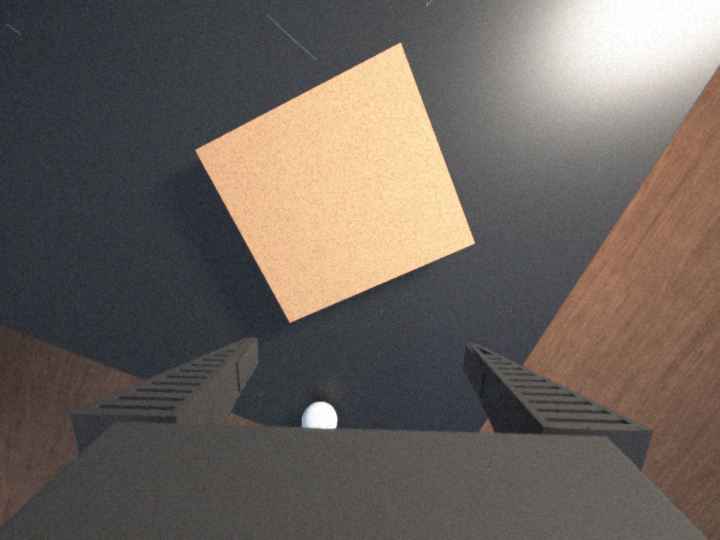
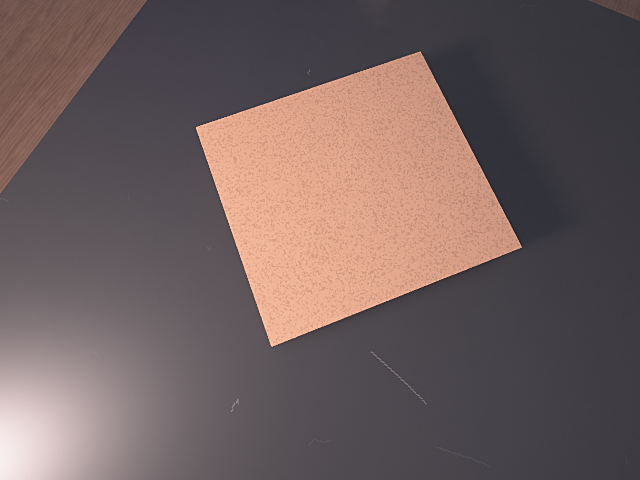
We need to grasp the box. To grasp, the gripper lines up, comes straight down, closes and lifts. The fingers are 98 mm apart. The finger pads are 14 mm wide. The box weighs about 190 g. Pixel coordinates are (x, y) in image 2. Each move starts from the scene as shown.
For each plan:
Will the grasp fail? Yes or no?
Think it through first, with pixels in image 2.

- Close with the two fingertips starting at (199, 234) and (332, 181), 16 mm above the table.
Way in: a finger hits the box at (338, 181).
Answer: Yes

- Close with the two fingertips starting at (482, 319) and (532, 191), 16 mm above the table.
Way in: clear.
The fingers overlap it by 13 mm from their tips.
They meet a corner or a slope.
That's too steep for friction to hold.
Answer: Yes
